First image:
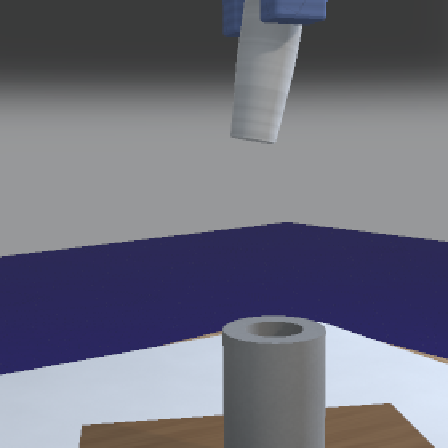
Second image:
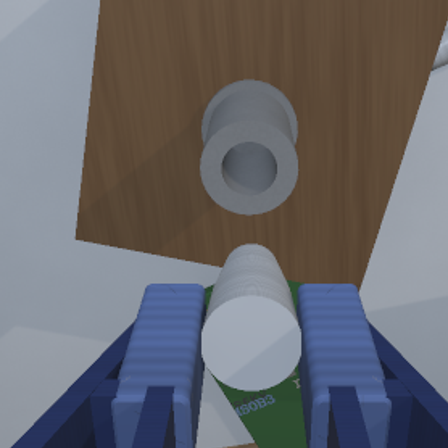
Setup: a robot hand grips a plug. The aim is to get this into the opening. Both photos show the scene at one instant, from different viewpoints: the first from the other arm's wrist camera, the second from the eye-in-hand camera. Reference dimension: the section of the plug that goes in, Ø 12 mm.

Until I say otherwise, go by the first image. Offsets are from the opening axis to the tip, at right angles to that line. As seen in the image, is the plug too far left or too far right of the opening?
Too far left
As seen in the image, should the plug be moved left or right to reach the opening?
Right
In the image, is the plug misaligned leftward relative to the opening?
Yes
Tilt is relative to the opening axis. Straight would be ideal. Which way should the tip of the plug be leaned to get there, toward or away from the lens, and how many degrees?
Away from the lens, 4°
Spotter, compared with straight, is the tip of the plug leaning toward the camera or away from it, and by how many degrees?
Toward the camera, 4°
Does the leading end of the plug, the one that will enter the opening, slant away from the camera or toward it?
toward
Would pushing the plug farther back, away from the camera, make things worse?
No
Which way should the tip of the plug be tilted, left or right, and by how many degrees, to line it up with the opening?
Right, 10 degrees
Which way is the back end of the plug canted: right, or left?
It's canted right.
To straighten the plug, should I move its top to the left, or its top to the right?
Top to the left
